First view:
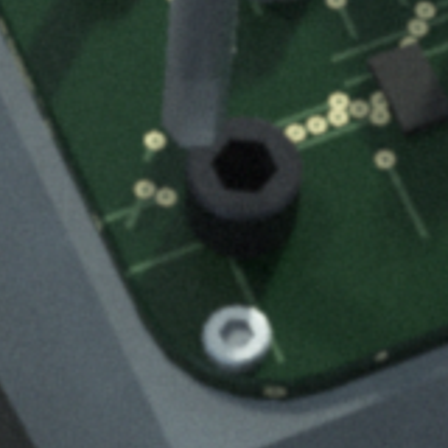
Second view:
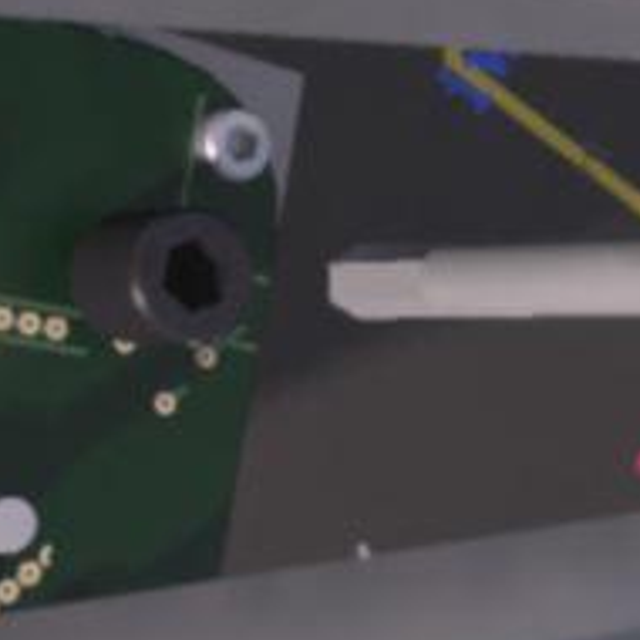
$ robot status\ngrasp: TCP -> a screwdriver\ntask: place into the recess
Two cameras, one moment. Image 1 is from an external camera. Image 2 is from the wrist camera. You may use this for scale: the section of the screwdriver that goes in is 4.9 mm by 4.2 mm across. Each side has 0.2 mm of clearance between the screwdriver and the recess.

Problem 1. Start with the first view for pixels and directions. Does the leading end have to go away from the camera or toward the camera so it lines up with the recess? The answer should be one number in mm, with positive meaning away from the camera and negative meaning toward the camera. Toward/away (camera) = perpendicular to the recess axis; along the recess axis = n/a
2
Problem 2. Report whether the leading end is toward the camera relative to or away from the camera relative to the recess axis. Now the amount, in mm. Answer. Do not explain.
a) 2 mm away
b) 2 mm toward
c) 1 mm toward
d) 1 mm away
b
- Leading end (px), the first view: [193, 123]
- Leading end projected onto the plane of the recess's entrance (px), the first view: [190, 187]
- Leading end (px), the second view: [355, 281]
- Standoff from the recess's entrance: 10 mm
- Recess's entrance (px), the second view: [197, 274]
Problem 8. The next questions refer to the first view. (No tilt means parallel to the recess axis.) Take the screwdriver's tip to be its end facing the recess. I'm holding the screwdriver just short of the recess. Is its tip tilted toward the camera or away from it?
Toward the camera.
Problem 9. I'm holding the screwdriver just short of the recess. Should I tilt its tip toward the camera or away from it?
Away from the camera.
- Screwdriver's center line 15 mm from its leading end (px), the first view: [202, 19]
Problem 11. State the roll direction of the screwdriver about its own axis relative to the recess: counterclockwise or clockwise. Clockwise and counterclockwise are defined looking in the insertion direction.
Counterclockwise
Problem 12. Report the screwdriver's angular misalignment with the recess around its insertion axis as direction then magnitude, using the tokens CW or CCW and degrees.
CCW 13
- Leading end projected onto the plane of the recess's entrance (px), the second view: [257, 285]
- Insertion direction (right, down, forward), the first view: [-0.07, 0.47, 0.88]
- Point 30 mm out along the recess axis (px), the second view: [507, 259]
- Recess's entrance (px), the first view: [244, 165]
